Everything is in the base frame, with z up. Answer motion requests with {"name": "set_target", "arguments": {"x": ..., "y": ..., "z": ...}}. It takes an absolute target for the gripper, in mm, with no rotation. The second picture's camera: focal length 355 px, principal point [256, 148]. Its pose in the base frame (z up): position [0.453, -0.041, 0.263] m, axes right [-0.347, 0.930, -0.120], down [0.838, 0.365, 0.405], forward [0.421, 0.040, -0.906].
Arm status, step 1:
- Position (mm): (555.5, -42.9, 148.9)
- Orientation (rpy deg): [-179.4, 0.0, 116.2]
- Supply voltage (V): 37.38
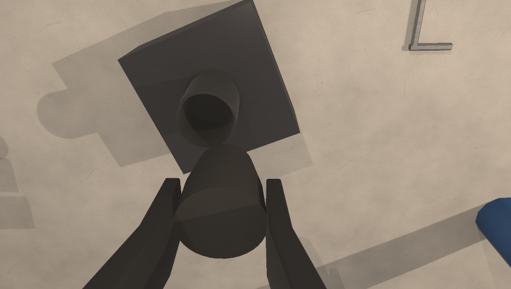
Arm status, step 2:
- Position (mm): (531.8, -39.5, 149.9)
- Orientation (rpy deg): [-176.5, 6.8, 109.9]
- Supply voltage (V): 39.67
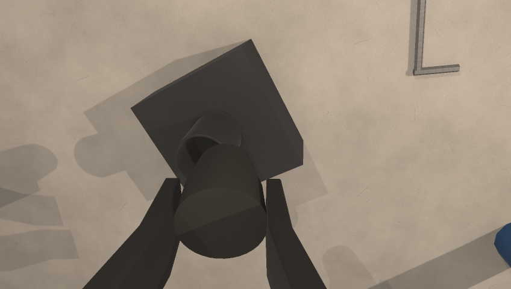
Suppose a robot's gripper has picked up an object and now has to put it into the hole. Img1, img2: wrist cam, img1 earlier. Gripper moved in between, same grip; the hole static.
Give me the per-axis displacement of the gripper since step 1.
(-23.7, 3.4, 1.0)
